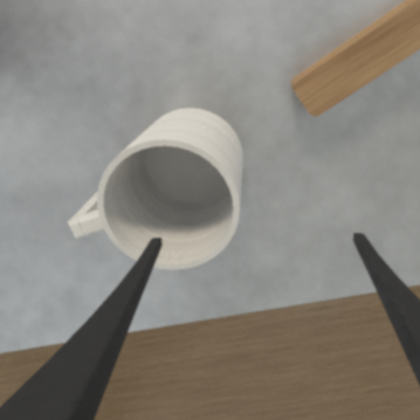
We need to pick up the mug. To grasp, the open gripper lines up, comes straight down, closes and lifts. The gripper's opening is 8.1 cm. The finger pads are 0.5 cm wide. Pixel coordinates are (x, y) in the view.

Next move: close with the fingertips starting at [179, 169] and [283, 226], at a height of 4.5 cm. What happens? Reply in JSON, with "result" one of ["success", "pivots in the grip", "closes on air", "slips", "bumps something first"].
{"result": "success"}
